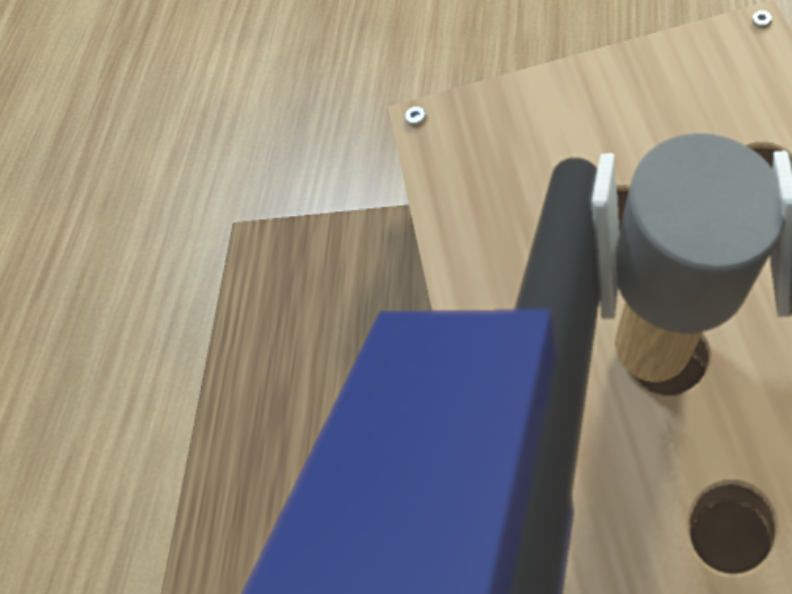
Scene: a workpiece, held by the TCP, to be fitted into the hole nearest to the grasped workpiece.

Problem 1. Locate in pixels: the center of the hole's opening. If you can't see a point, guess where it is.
(669, 356)

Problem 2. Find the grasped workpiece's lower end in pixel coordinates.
(653, 344)

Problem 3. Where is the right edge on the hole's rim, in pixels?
(708, 351)

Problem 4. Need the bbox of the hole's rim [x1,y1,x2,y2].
[630, 319, 708, 394]

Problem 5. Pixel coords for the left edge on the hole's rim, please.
(630, 360)

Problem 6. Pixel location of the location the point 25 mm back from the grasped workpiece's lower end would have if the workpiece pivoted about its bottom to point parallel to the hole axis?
(646, 284)

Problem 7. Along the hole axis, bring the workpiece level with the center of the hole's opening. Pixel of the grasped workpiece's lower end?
(654, 348)

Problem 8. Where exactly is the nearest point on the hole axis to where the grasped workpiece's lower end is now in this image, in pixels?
(669, 351)

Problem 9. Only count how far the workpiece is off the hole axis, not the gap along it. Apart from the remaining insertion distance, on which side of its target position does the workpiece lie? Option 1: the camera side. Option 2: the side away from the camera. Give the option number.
2

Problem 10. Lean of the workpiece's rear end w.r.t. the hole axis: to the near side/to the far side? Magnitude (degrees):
1 deg to the near side

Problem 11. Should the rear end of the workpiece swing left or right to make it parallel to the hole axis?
left
